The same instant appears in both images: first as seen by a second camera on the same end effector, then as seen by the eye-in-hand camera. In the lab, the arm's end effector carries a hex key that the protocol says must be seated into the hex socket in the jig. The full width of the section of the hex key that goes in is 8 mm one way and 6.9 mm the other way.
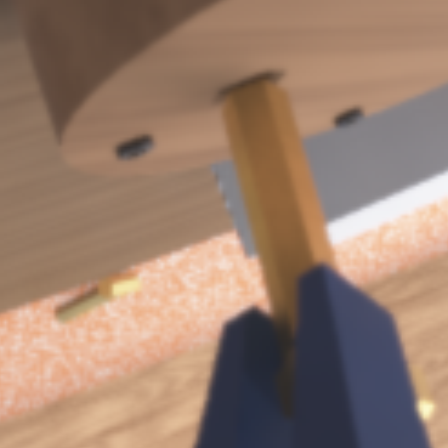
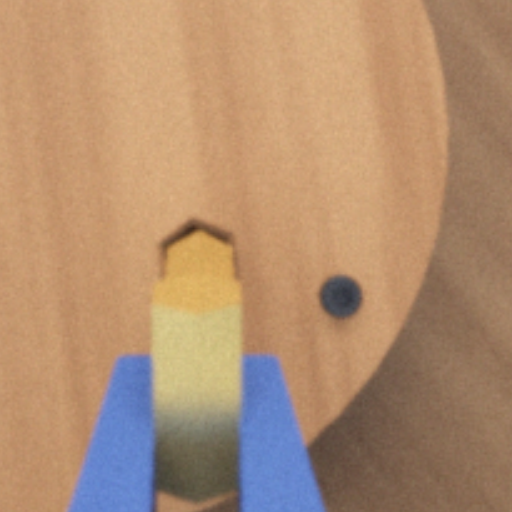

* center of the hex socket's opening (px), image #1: (249, 87)
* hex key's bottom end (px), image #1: (253, 97)
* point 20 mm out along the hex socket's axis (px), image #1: (312, 248)
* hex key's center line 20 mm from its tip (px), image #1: (294, 249)
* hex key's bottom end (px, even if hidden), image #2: (199, 263)
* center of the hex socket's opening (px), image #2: (198, 262)
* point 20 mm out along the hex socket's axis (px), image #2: (219, 271)
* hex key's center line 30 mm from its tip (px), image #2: (197, 401)
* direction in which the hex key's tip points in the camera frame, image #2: [0.00, -0.23, 0.97]
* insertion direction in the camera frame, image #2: [-0.11, 0.12, 0.99]
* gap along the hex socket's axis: 1.3 mm
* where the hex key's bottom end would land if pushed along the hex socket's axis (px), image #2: (198, 262)
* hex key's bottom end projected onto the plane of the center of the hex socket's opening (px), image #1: (248, 87)

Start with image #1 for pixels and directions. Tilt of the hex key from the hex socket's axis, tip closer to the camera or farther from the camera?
farther

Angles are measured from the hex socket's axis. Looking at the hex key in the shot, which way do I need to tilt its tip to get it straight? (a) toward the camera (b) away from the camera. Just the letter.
a

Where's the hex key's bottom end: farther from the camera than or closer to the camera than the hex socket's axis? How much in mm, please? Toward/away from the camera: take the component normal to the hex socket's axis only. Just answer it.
0.0 mm

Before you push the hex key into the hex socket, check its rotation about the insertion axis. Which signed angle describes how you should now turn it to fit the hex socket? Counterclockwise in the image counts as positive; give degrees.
+6.8°

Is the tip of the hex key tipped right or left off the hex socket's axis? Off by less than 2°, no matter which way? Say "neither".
right
